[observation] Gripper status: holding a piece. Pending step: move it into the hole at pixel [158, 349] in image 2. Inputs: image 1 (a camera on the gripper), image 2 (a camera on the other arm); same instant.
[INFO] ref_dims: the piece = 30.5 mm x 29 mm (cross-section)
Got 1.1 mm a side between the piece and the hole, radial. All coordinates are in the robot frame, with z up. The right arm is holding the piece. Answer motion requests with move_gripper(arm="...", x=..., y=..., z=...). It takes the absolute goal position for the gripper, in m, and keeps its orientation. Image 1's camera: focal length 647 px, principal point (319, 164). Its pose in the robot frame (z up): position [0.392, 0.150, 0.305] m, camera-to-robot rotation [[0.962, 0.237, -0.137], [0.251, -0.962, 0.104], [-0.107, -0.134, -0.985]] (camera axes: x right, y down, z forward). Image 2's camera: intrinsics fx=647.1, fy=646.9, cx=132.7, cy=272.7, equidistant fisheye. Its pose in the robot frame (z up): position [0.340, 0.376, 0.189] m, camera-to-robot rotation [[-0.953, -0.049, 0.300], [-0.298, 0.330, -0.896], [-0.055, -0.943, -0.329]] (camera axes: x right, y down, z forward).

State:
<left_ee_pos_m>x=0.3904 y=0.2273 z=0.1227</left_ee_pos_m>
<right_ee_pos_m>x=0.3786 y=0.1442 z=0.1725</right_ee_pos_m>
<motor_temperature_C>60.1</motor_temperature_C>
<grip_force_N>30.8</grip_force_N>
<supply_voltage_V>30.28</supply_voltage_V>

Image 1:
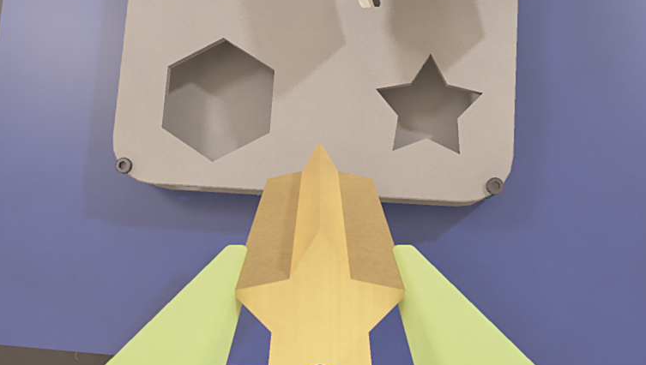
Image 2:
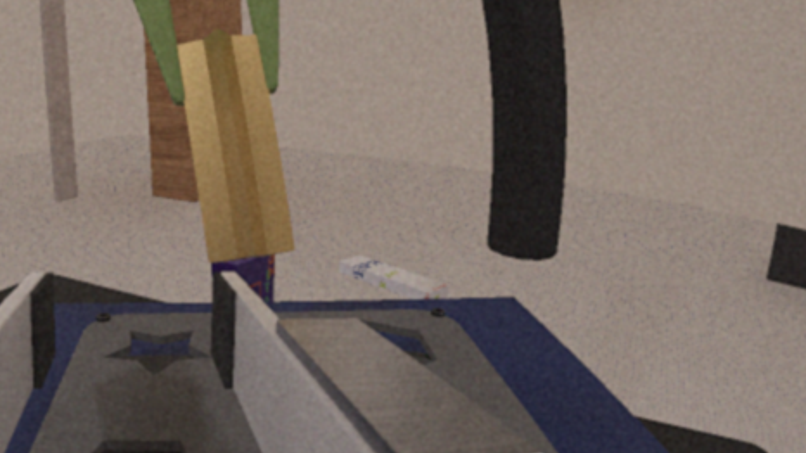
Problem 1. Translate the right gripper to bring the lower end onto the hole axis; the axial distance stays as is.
move_gripper(arm="right", x=0.4030, y=0.1812, z=0.1725)
